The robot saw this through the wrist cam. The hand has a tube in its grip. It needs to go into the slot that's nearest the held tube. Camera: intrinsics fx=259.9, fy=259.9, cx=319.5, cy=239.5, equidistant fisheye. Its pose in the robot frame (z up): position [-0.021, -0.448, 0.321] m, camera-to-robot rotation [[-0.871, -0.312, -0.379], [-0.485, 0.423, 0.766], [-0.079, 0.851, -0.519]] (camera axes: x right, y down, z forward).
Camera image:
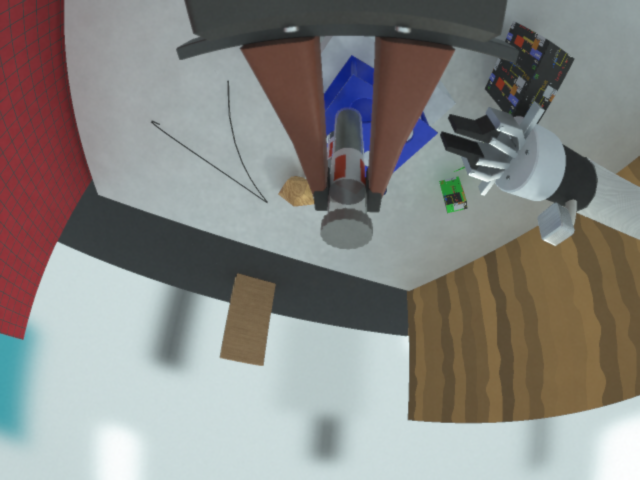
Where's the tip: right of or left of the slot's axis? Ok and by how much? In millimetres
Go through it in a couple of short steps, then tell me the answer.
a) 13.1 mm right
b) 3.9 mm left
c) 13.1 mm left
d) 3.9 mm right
Tip at (348, 117), slot at (364, 110)
Gap along the axis ≈ 11.1 mm
Pushed straight in, it lands at (348, 110)
Its miss has a component of 16.3 px left
Scale that way ≈ 1.24 px/mm
Offset = 16.3 / 1.24 = 13.1 mm
Final answer: c
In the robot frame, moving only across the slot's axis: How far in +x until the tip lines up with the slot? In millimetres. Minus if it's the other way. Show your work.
Move right ≈ 13.1 mm, along [-0.80, -0.60, 0.00]
Move away from the camera ≈ 0.3 mm, along [-0.60, 0.80, 0.00]
x: 13.1 × -0.8 + 0.3 × -0.6 = -10.7 mm
Final answer: -10.7
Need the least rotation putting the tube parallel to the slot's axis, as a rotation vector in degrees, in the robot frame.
[-2, -1, 0]
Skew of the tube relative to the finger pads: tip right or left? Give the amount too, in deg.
0 deg
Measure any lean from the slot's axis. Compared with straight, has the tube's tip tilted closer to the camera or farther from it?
Farther from the camera.
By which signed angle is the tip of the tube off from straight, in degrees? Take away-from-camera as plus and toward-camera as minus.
+2°
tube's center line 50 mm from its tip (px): (348, 156)
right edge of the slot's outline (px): (378, 110)
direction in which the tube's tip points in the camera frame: [0.08, -0.83, 0.55]
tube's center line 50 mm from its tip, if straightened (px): (348, 158)
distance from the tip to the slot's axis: 13.1 mm
